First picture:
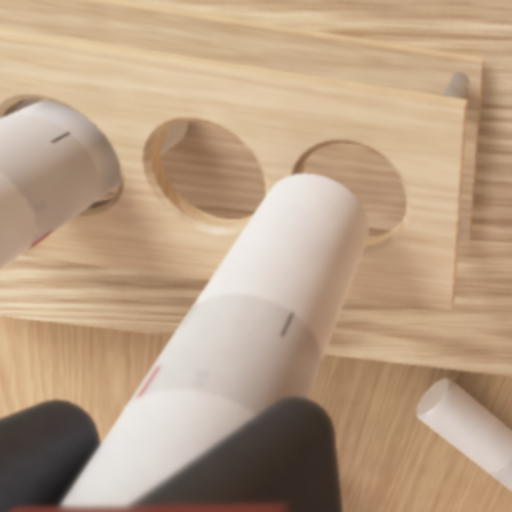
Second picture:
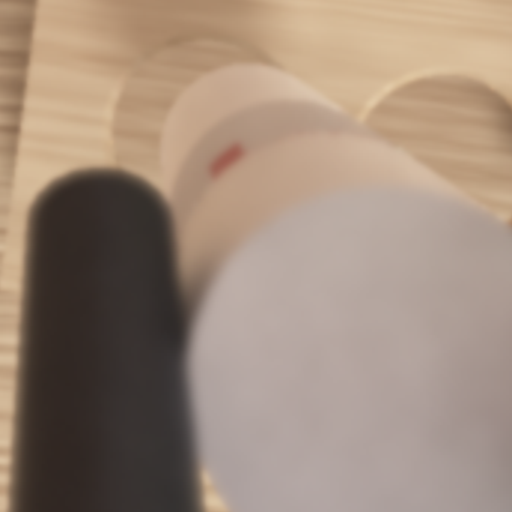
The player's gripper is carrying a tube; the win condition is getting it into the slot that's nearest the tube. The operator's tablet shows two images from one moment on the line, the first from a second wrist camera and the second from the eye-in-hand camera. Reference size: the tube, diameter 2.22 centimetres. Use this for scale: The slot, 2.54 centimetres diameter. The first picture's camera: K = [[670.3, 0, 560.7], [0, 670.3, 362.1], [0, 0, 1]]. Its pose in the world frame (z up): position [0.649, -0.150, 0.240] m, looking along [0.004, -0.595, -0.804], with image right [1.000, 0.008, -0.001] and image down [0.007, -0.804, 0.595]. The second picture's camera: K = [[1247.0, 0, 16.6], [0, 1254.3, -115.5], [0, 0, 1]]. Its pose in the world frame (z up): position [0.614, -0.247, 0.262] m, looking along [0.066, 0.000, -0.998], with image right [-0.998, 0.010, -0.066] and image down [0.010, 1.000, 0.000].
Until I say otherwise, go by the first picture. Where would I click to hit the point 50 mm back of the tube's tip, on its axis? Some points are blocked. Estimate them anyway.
(243, 366)

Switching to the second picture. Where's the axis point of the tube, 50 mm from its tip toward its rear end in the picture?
(298, 235)

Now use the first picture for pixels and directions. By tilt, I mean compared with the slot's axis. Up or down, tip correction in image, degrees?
Down 4°

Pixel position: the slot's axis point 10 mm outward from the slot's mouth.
(339, 217)

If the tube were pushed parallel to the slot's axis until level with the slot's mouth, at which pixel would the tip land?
(331, 199)

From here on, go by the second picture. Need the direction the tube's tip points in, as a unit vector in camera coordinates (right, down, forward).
[0.10, 0.07, 0.99]

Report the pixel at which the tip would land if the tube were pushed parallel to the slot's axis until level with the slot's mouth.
(238, 134)

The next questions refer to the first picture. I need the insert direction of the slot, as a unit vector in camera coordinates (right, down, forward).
[0.00, -0.59, 0.80]

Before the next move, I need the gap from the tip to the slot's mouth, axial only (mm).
10.8 mm

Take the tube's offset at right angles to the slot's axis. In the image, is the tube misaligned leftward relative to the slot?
Yes

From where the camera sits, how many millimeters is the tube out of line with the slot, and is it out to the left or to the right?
4.5 mm, to the left

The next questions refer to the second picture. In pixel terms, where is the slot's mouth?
(205, 135)

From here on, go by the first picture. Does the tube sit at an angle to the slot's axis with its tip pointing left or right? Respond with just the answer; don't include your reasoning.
Left

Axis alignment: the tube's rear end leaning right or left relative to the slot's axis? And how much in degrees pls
Right, 2°

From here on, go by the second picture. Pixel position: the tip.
(248, 151)

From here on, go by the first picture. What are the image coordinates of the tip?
(318, 219)

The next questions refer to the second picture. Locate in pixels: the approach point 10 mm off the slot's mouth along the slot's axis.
(212, 151)

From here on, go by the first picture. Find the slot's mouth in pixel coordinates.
(351, 199)

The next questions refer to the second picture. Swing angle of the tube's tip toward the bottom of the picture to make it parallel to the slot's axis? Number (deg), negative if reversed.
-4

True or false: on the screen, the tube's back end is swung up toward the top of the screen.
True
